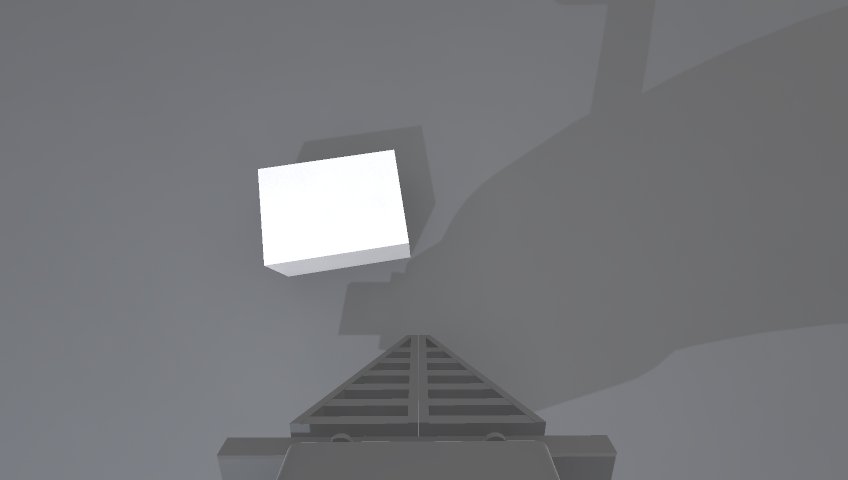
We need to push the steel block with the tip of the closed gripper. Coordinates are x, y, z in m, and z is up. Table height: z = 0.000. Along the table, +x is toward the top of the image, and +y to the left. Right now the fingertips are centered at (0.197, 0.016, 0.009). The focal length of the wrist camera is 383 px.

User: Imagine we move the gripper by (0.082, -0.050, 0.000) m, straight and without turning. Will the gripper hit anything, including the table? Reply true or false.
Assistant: false

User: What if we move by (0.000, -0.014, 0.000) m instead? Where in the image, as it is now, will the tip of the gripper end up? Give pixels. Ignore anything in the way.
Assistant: (459, 353)

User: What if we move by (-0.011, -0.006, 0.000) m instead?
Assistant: (436, 384)
